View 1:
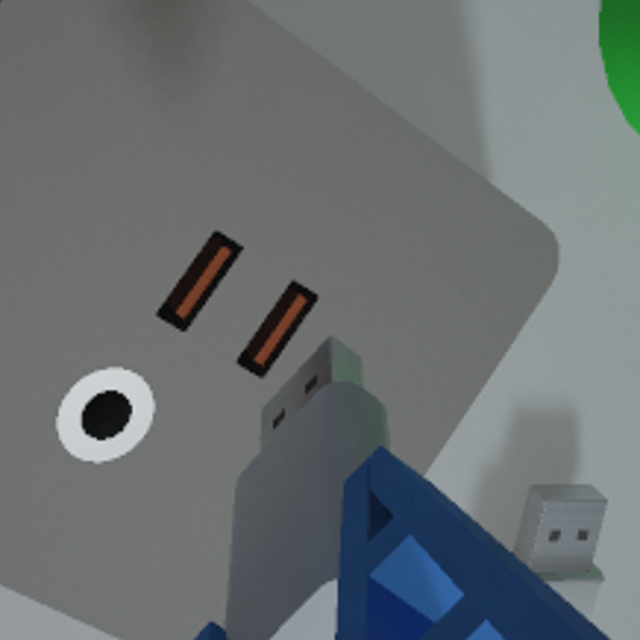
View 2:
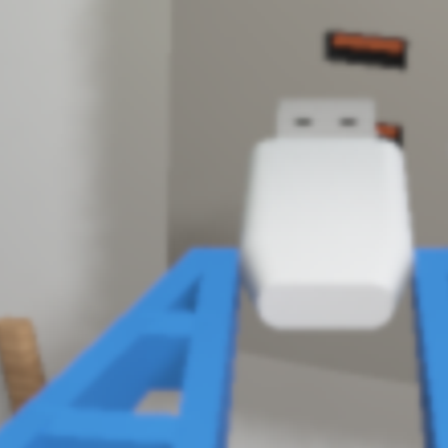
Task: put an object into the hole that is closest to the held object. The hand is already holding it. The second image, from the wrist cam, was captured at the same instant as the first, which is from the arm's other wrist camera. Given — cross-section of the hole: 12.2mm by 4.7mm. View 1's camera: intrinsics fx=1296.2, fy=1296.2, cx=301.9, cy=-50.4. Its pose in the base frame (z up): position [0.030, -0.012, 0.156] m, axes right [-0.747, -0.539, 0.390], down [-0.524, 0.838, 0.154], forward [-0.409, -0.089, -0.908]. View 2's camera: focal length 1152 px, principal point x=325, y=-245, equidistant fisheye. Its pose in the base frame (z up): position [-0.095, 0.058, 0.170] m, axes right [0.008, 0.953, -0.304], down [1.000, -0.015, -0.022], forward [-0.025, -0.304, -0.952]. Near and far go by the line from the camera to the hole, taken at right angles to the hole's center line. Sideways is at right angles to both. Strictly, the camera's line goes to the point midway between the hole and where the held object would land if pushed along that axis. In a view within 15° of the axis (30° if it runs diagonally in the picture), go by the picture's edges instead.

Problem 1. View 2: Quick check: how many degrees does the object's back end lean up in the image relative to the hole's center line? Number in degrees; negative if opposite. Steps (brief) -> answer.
Leading end at x=325, y=113
30 mm back along its center line: x=325, y=261
If it were straight, that would be at x=236, y=189
The difference has a component of 69.9 px down in the image
At about 8.74 px/mm, that's 69.9 / 8.74 = 8.0 mm
Its back end leans asin(8.0 / 30) = 15° that way, so its leading end points up in the image
Answer: -15

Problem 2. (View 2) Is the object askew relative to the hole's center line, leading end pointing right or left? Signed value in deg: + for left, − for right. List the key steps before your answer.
Leading end at x=325, y=113
30 mm back along its center line: x=325, y=261
If it were straight, that would be at x=236, y=189
The difference has a component of 81.0 px right
At about 9.2 px/mm, that's 81.0 / 9.2 = 8.8 mm
Its back end leans asin(8.8 / 30) = 17° that way, so its leading end points left
Answer: 17

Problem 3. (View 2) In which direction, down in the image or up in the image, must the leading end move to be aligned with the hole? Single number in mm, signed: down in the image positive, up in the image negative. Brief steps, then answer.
Leading end at x=325, y=113, hole at x=365, y=50
Gap along the axis ≈ 18.2 mm
Pushed straight in, it lands at x=365, y=78
Its miss has a component of 28.5 px down in the image
Scale that way ≈ 6.81 px/mm
Offset = 28.5 / 6.81 = 4.2 mm
Answer: -4.2

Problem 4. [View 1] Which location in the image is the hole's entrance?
x=277, y=329

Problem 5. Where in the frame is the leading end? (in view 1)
x=311, y=383

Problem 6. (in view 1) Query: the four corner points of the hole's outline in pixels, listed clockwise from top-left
x=292, y=278, x=320, y=296, x=262, y=379, x=234, y=362

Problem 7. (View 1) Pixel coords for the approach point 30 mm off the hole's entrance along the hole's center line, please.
x=387, y=452

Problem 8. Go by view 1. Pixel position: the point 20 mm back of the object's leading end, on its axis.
x=312, y=504

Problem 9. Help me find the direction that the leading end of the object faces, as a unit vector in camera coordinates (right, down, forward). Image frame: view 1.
[0.00, -0.24, 0.97]

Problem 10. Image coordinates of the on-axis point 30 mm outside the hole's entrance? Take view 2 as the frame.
x=295, y=106

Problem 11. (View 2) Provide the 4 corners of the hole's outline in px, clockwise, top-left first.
x=324, y=29, x=408, y=38, x=406, y=71, x=323, y=61

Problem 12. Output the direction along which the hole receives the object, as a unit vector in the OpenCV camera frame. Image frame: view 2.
[0.30, 0.02, 0.95]

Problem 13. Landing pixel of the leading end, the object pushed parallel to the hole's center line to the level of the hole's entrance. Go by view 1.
x=252, y=314

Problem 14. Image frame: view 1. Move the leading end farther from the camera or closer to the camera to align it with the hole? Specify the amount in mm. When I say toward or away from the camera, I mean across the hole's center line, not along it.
4.0 mm farther

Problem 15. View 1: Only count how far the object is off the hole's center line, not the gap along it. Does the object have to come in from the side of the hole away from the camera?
No
